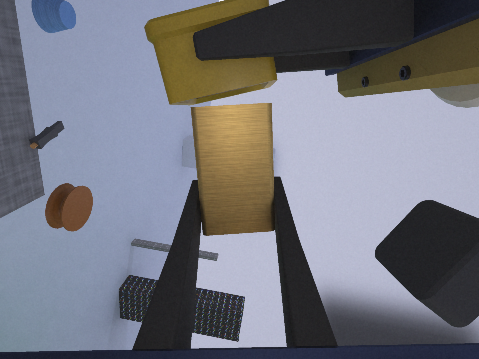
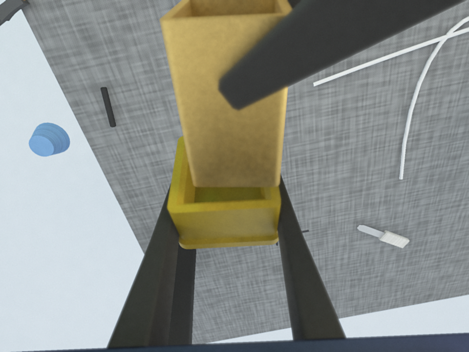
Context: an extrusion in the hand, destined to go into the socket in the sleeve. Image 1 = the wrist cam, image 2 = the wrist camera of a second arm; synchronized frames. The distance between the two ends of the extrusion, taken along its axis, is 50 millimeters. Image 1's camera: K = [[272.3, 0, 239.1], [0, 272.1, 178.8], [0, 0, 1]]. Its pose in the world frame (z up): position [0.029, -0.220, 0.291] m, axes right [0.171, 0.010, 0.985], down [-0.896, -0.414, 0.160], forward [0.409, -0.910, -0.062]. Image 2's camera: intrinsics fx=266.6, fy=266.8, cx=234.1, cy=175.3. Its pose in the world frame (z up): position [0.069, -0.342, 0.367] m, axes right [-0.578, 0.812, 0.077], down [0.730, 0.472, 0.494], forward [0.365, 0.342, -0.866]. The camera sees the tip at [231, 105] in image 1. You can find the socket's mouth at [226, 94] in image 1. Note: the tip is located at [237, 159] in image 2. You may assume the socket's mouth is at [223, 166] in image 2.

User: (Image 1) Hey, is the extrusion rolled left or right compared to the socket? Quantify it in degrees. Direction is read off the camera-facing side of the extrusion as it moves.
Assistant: right, 3.9°
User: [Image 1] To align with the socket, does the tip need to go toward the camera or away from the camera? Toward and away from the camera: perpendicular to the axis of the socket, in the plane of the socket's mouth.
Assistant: away
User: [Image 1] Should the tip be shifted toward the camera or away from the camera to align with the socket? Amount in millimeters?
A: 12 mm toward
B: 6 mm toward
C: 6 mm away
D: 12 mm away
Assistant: C
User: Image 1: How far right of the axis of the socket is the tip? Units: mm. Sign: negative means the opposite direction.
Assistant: 1
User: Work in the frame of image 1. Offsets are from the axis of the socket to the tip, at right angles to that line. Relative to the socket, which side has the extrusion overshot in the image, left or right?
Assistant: Right
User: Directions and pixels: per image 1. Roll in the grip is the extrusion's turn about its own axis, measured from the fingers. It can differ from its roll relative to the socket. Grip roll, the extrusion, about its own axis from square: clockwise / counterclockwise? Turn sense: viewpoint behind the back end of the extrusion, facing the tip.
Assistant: clockwise
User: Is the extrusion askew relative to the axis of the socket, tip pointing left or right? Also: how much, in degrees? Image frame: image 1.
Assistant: right, 8.9°
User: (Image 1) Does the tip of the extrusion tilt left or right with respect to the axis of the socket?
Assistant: right
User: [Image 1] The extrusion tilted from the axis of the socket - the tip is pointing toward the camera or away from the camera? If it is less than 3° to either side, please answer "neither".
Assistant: neither
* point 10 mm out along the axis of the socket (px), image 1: [231, 118]
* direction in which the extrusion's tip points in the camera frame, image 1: [-0.06, -0.97, -0.24]
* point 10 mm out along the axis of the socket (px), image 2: [221, 148]
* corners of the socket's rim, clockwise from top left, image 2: [189, 143], [258, 138], [265, 195], [182, 200]
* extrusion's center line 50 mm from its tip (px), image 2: [229, 6]
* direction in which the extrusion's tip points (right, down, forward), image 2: [0.05, 0.75, 0.66]
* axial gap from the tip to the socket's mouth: 5 mm
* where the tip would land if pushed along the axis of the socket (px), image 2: [238, 168]
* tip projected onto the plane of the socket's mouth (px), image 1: [228, 93]
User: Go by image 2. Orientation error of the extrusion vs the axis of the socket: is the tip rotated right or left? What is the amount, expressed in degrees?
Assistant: left, 1.2°
